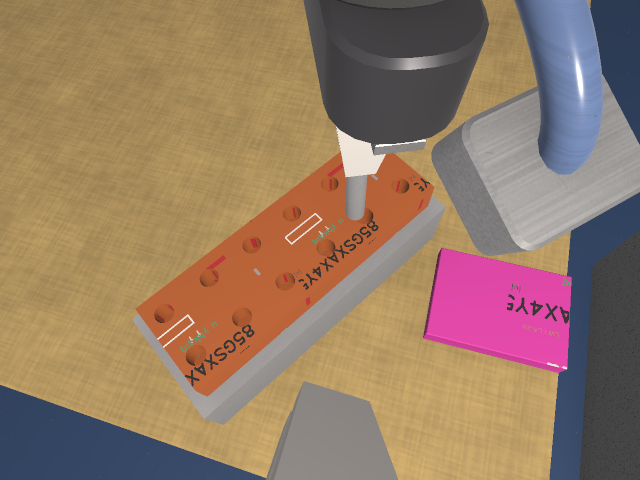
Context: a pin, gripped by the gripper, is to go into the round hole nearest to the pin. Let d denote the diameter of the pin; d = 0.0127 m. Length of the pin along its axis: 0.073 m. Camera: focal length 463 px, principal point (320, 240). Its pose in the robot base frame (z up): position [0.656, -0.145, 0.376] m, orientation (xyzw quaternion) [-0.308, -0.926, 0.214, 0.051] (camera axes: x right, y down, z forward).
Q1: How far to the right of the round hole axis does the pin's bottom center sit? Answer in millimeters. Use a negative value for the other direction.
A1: -7
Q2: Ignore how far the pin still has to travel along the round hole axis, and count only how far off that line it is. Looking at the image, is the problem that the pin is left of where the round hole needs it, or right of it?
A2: It's left of it.
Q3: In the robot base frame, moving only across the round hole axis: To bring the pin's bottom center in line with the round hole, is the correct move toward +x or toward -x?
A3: -x
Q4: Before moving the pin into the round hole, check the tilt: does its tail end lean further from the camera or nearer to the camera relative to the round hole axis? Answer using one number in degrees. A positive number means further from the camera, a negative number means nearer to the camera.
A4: 1
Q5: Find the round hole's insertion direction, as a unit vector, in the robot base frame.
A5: [0.00, 0.00, -1.00]
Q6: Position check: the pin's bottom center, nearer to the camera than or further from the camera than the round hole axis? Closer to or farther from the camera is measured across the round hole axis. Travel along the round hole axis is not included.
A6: Nearer
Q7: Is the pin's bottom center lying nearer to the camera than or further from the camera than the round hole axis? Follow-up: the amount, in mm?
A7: 2 mm nearer
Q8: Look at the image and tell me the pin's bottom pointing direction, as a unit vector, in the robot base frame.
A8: [0.01, 0.02, -1.00]
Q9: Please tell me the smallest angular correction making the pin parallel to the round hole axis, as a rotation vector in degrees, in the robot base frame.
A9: [-1, 0, 0]
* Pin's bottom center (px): (355, 212)
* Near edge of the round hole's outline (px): (363, 223)
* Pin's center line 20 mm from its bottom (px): (355, 197)
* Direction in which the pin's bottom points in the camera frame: [0.04, 0.44, 0.90]
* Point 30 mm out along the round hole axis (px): (366, 194)
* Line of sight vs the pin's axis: 30°
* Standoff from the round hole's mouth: 8 mm
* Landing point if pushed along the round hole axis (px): (354, 217)
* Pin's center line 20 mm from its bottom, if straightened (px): (355, 197)
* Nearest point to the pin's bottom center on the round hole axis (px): (364, 210)
